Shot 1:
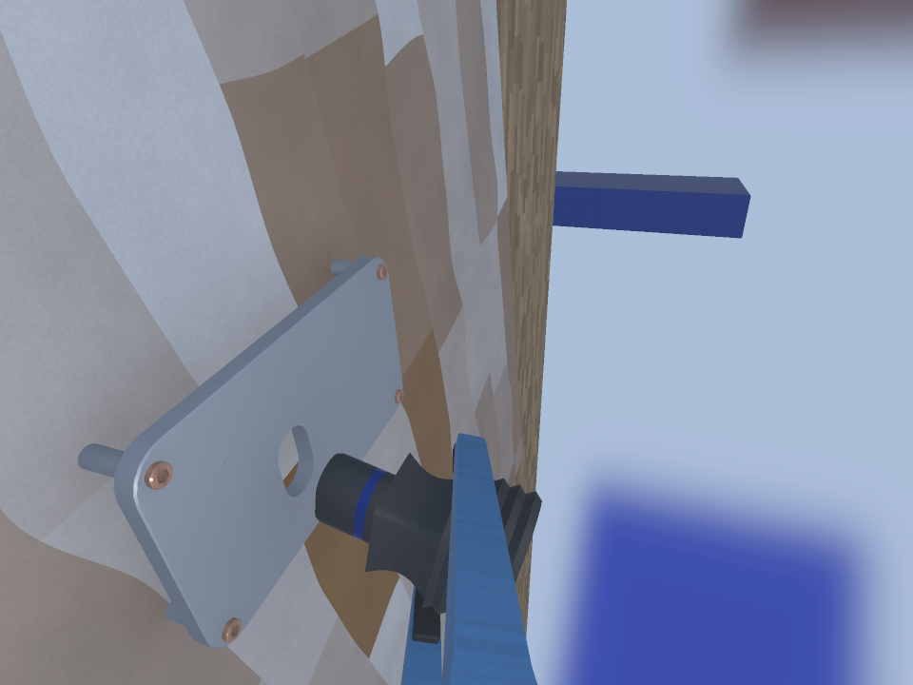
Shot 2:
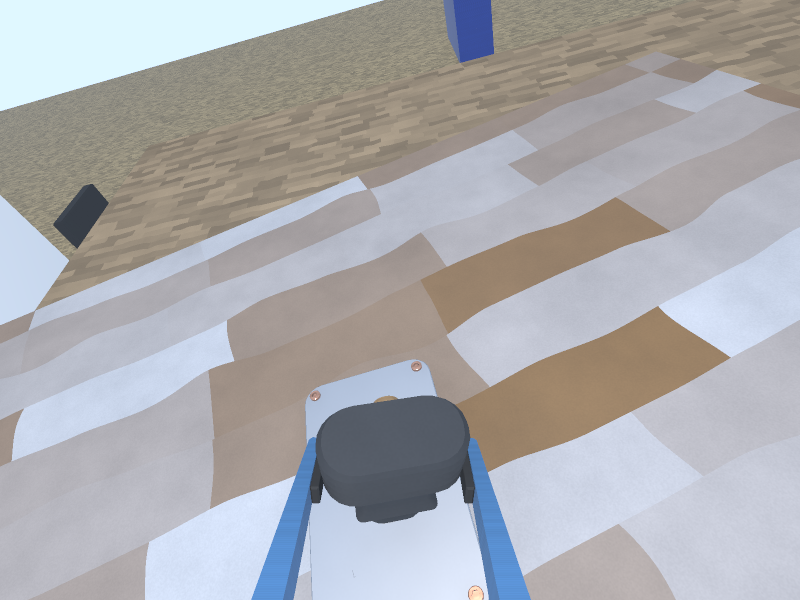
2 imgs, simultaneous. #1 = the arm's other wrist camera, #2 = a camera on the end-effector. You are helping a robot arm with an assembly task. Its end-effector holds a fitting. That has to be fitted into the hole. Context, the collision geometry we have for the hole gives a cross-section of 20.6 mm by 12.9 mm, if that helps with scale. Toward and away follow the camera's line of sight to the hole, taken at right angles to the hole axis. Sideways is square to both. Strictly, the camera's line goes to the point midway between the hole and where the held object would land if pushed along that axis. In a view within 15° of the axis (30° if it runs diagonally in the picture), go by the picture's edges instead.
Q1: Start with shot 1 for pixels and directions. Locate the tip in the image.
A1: (328, 485)
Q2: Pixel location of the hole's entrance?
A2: (296, 461)
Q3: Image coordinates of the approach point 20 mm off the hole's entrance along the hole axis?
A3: (364, 477)
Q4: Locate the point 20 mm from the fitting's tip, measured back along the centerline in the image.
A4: (401, 517)
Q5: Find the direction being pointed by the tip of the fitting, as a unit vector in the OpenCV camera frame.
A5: [-0.92, -0.34, 0.18]
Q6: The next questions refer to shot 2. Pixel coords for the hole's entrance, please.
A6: (395, 502)
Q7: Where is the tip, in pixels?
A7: (392, 503)
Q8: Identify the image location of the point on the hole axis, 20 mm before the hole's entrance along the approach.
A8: (382, 483)
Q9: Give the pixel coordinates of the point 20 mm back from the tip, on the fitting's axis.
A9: (393, 479)
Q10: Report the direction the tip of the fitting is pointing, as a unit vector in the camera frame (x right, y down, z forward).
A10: [-0.02, 0.70, 0.71]
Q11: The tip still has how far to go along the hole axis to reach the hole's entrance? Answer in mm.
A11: 12 mm
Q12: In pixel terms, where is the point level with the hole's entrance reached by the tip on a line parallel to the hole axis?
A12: (400, 514)
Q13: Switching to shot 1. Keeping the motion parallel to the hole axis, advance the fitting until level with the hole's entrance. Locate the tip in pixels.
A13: (287, 475)
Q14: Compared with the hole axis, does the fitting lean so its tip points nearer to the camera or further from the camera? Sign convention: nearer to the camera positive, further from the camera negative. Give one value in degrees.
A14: +11
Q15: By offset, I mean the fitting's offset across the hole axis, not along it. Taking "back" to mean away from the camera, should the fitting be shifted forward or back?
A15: back
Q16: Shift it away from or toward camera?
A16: Away
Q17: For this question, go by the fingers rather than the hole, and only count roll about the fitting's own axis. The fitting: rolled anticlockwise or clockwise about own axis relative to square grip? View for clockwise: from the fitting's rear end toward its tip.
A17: anticlockwise
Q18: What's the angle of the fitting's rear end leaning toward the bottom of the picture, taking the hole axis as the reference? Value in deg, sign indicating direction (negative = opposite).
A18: +9
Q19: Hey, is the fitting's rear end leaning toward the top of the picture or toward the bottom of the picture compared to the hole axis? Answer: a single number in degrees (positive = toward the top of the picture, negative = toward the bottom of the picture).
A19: -9
